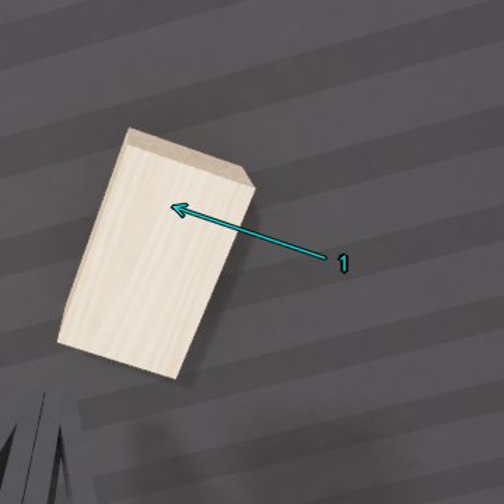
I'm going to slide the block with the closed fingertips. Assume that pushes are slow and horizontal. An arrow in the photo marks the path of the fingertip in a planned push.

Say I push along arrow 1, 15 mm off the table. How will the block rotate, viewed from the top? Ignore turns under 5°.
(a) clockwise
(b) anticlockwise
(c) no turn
b
